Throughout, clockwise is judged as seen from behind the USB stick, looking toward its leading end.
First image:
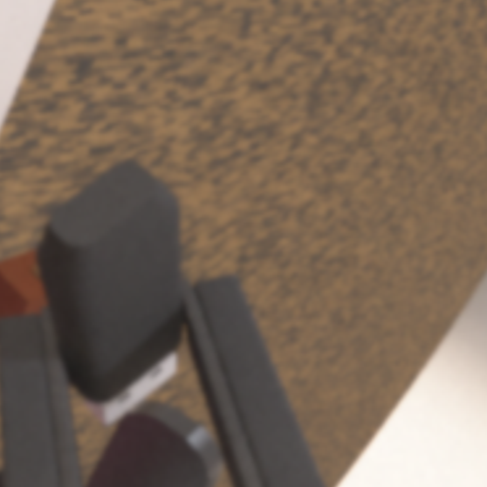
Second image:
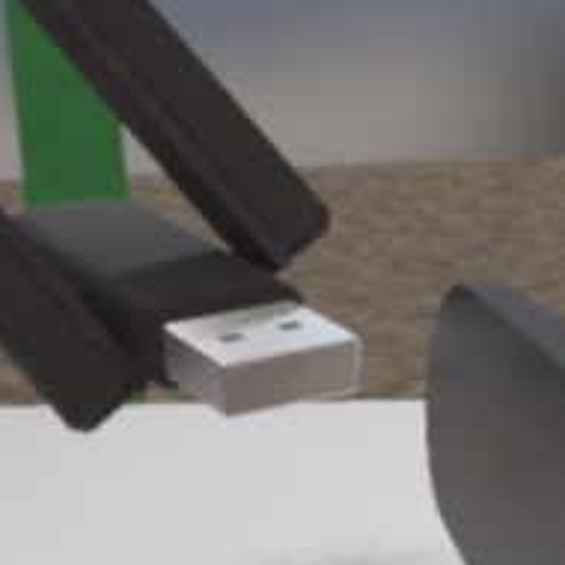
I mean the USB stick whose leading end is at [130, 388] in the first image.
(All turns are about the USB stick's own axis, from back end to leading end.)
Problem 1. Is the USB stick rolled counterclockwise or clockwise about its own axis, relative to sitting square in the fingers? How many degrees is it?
counterclockwise, 30.7°

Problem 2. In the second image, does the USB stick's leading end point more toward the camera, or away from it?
toward

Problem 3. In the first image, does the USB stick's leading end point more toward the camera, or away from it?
away

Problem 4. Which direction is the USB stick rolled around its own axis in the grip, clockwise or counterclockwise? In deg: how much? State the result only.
counterclockwise, 30.7°
